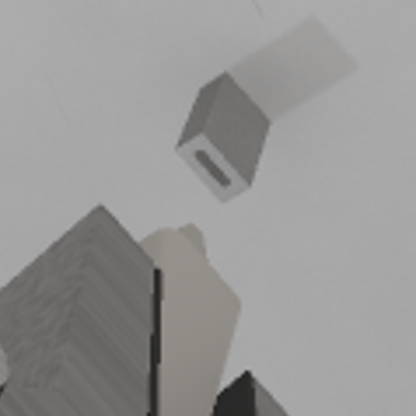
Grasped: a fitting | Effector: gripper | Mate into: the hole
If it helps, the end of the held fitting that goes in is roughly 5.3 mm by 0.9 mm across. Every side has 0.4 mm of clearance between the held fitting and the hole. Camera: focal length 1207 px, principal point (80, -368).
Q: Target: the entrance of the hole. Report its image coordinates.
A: (212, 168)
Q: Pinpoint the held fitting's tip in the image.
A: (196, 229)
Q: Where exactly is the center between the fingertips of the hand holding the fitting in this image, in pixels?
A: (131, 382)
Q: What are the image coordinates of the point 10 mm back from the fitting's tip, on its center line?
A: (175, 290)
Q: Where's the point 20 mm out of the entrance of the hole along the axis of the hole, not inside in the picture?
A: (172, 279)
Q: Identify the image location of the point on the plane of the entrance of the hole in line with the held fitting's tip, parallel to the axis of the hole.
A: (224, 151)
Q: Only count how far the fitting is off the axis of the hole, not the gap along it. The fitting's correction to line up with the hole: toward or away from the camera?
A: Away
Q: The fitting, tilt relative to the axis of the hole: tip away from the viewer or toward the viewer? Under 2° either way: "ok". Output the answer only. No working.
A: ok
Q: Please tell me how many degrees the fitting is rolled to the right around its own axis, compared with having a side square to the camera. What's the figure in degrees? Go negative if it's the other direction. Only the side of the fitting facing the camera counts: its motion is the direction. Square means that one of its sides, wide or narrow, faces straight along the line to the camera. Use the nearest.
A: 30
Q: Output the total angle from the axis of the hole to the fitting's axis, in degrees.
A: 0°
